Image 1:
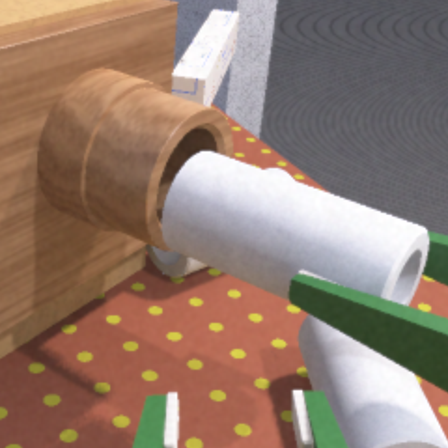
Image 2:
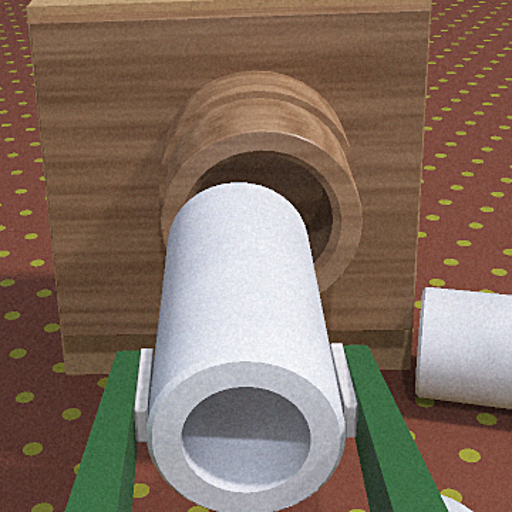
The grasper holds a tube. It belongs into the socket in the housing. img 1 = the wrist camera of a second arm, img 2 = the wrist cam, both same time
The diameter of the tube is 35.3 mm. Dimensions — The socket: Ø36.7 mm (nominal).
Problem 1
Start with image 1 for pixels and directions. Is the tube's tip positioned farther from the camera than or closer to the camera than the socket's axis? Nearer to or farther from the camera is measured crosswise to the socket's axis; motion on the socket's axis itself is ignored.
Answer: Closer
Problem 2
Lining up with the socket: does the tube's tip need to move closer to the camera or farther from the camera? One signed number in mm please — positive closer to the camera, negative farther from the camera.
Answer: -3
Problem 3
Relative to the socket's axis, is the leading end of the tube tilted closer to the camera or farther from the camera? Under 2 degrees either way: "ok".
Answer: ok
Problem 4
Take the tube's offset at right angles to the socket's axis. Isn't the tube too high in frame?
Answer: No
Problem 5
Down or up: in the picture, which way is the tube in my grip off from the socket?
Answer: down
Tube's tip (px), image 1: (193, 201)
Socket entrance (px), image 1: (192, 181)
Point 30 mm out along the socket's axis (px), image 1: (268, 210)
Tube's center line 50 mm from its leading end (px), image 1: (327, 254)
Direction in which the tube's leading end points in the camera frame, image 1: [-0.81, -0.35, 0.47]
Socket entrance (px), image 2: (261, 225)
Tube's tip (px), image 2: (237, 247)
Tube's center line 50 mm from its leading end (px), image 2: (242, 360)
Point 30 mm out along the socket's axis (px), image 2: (266, 282)
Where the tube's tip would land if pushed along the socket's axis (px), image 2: (237, 238)
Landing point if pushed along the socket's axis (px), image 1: (181, 196)
